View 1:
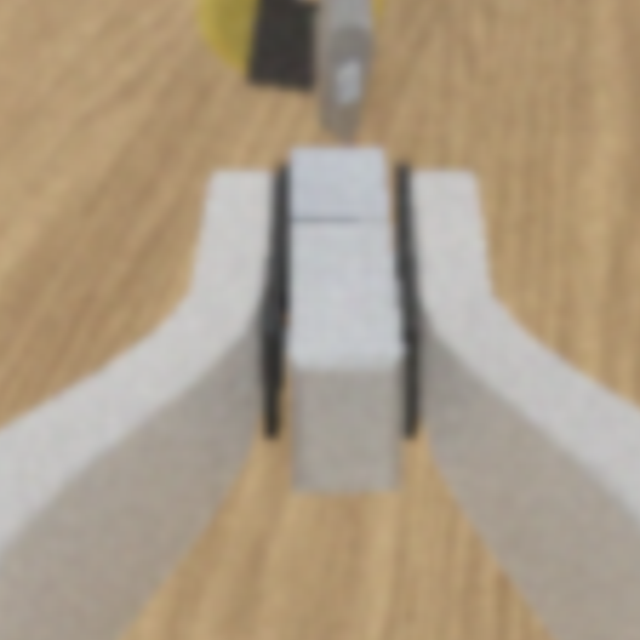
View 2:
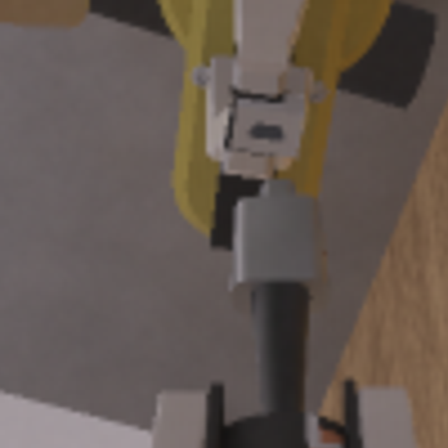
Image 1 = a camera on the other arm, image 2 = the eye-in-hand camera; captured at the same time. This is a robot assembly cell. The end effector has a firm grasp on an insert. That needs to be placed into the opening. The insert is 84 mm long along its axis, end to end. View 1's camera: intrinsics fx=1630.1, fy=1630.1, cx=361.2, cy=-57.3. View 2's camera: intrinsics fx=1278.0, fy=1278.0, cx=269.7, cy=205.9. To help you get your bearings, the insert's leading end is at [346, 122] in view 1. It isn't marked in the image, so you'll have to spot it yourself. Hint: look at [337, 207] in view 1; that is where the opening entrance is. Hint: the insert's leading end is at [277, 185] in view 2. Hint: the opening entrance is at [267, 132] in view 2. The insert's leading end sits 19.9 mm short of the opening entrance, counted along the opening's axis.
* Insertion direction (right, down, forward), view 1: [0.03, 0.35, -0.94]
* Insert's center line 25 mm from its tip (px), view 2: [279, 257]
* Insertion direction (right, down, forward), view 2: [0.03, -0.36, 0.93]

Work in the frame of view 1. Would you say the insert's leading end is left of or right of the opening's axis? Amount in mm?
1.1 mm right

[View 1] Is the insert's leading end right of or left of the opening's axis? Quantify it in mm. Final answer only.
1.1 mm right
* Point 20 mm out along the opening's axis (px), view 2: [262, 175]
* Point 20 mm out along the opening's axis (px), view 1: [333, 98]

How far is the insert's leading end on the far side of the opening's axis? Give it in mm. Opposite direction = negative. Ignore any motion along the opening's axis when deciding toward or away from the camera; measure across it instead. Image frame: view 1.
2.5

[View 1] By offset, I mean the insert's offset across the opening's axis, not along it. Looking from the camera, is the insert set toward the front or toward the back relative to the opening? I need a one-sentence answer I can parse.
It is set toward the back.
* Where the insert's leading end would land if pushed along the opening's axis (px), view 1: [353, 234]
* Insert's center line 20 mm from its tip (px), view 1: [344, 41]
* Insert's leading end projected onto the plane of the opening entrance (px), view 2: [281, 141]

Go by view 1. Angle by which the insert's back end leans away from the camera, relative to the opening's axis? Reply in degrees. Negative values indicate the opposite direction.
2.1

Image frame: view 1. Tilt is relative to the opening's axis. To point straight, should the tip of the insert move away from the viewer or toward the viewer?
away

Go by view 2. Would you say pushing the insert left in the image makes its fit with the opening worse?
No
